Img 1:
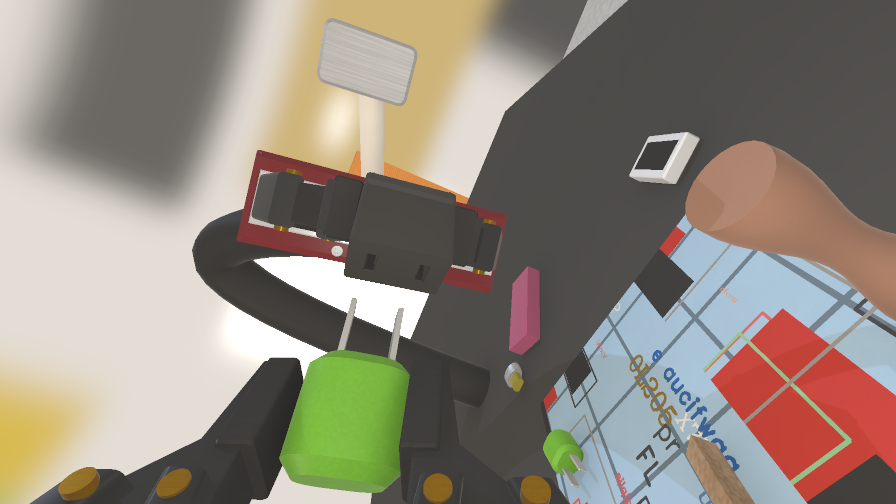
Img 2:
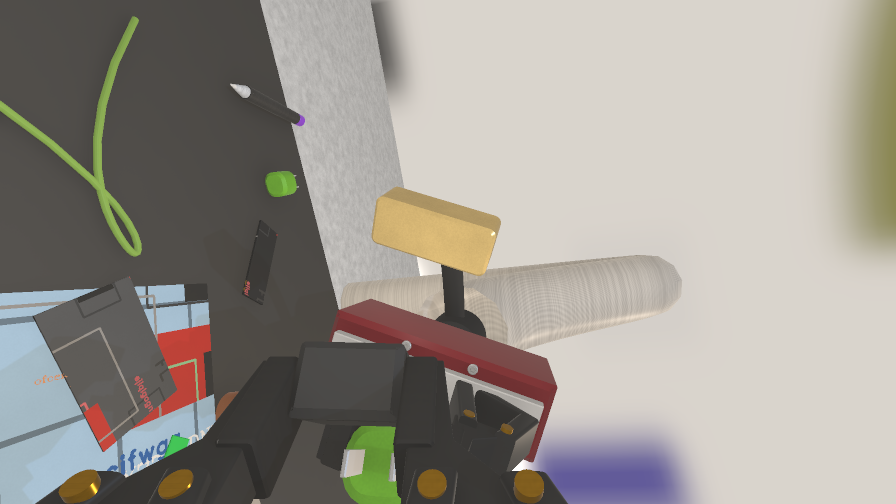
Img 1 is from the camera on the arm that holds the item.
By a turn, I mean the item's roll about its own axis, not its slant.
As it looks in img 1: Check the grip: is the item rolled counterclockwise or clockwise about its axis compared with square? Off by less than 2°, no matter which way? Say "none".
Clockwise
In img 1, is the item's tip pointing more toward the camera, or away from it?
Away
